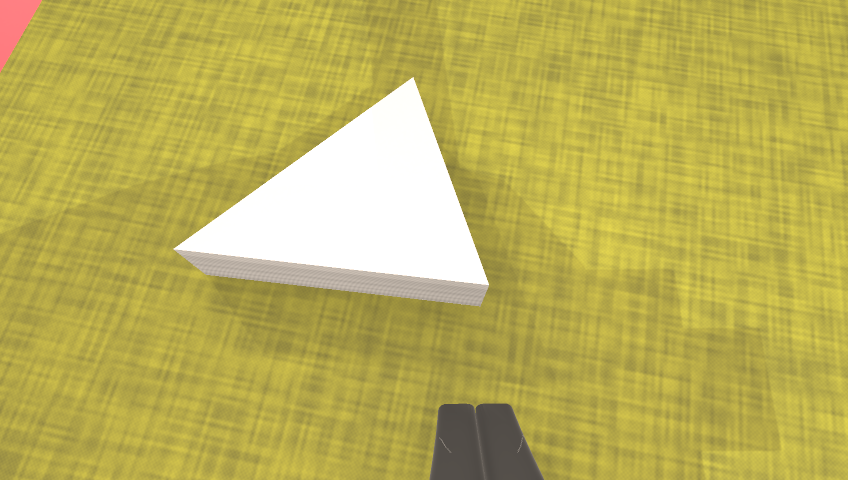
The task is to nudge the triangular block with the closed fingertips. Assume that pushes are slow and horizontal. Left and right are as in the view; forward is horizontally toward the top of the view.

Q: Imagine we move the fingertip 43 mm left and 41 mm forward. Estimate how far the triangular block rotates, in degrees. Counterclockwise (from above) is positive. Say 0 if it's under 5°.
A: -25

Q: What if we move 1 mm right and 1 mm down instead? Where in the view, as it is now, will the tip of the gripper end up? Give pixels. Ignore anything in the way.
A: [479, 412]

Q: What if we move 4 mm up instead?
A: [476, 410]
